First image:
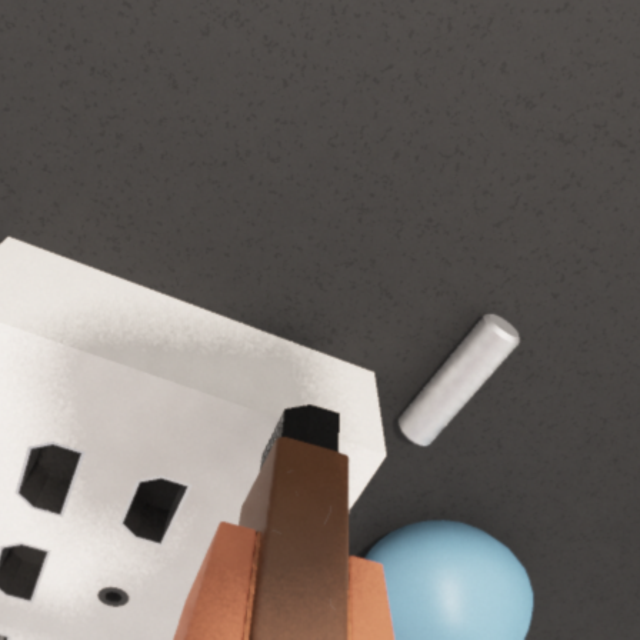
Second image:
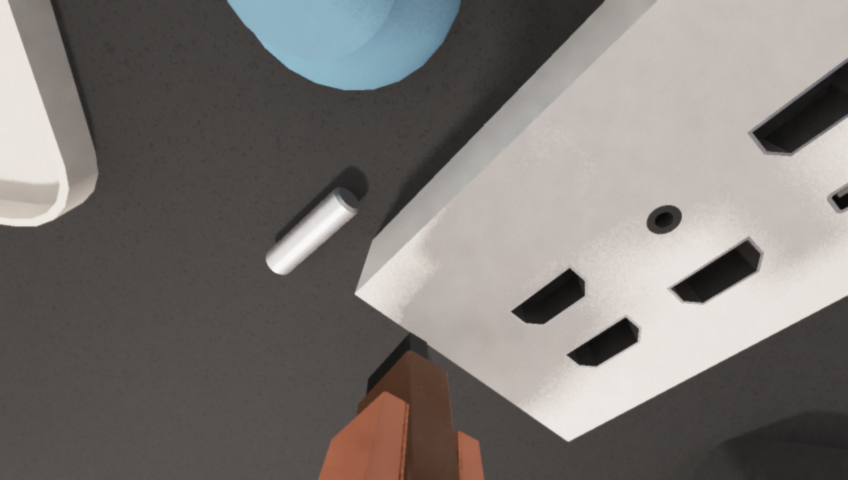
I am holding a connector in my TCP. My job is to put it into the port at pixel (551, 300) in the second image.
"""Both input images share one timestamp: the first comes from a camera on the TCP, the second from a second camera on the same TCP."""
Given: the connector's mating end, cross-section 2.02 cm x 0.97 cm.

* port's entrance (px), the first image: (152, 509)
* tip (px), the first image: (297, 437)
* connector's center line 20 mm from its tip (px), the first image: (287, 534)
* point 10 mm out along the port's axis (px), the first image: (141, 546)
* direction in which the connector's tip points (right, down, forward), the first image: [0.06, -0.61, 0.79]
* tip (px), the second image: (402, 363)
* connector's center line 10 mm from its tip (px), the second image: (401, 388)
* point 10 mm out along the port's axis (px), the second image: (558, 325)
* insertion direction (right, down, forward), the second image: [0.07, -0.51, 0.86]
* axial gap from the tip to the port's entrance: 8.5 mm
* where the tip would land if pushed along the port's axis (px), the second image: (405, 341)
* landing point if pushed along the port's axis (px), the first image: (298, 408)

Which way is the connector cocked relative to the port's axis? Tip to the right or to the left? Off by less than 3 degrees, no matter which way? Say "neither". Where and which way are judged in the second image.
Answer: left

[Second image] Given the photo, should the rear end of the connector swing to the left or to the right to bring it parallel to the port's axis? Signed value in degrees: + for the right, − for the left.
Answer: -6

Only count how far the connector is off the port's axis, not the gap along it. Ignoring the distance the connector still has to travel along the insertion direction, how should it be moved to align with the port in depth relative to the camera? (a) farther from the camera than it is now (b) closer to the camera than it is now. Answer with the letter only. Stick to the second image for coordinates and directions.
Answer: b

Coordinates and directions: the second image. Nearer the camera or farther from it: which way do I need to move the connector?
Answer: Nearer the camera.

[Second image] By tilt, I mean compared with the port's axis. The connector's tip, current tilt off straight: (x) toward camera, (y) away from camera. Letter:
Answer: y

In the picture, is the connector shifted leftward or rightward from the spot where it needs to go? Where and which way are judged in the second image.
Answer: It's shifted leftward.

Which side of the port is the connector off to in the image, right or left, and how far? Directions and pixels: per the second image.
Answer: Left, 42.1 mm

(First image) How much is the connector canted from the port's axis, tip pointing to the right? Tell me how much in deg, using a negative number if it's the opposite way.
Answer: 1
